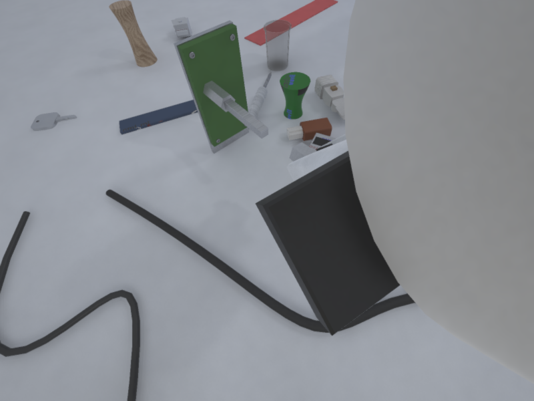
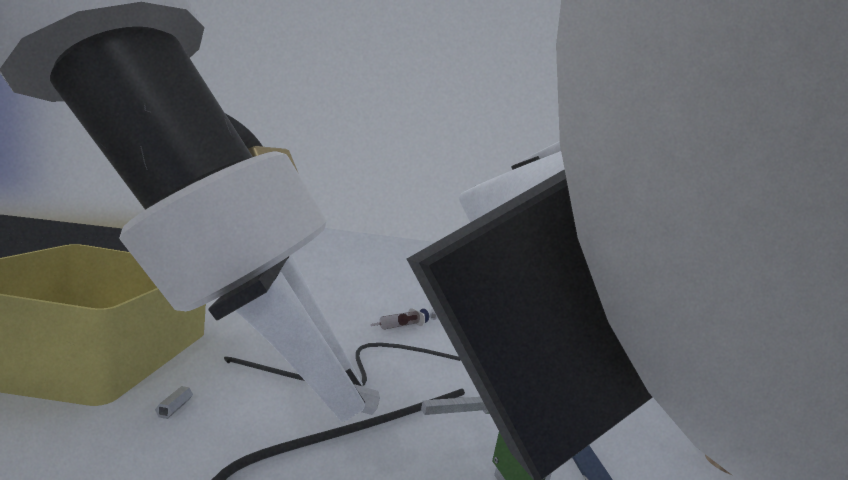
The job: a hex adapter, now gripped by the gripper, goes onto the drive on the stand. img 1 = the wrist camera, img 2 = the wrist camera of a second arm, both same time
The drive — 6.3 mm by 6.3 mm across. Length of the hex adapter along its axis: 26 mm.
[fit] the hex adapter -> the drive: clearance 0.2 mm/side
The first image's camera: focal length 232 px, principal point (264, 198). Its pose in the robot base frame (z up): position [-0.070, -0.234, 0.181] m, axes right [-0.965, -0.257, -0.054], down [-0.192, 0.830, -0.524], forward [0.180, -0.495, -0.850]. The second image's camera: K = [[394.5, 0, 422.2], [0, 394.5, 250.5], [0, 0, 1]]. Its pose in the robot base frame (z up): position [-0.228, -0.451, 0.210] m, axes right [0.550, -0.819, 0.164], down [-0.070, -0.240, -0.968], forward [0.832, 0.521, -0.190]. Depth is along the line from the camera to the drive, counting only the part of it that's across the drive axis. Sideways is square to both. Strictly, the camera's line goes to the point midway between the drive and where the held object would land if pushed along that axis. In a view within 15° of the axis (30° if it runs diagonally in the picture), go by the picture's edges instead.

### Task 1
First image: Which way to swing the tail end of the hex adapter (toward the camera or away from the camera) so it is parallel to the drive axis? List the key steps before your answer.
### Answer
If it were straight, the hex adapter would be seen about 63° from end-on
It's seen about 46° from end-on
Its tail end leans 63 - 46 = 17° toward the camera, so its leading end points away from the camera
Final answer: Away
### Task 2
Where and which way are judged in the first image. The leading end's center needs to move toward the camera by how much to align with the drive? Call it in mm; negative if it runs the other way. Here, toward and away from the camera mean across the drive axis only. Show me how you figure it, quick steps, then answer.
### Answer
The first image: leading end at (298, 152), drive at (264, 133)
The second image: leading end at (375, 402), drive at (423, 407)
Let g be the gap along the axis, d the offset away from the first image's camera, and s the offset downward in the first image
s ≈ -3.5 mm
In the first image it looks 22.6 mm out along the axis: 0.81 g + 0.59 d + 0.01 s = 22.6
In the second image it looks -4.5 mm across the axis (down is positive): 1.0 d - 0.02 s = -4.5
Solving: g = 31.3 mm, d = -4.6 mm
Final answer: -4.6
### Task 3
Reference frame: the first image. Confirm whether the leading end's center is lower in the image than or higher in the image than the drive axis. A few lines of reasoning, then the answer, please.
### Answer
Leading end at (298, 152), drive at (264, 133)
Gap along the axis ≈ 31.4 mm
Pushed straight on, it lands at (264, 126)
Its miss has a component of 5.4 px up in the image
Scale that way ≈ 1.54 px/mm
Offset = 5.4 / 1.54 = 3.5 mm
Final answer: Higher
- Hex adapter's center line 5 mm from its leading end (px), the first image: (303, 156)
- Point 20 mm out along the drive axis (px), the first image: (284, 149)
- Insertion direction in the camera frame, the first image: [-0.64, -0.64, 0.43]
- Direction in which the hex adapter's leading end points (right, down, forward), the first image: [-0.49, -0.55, 0.67]
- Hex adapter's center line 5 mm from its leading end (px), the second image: (367, 400)
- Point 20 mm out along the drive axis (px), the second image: (392, 410)
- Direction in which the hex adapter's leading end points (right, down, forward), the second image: [0.89, 0.36, 0.29]
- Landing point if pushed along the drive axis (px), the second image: (425, 399)
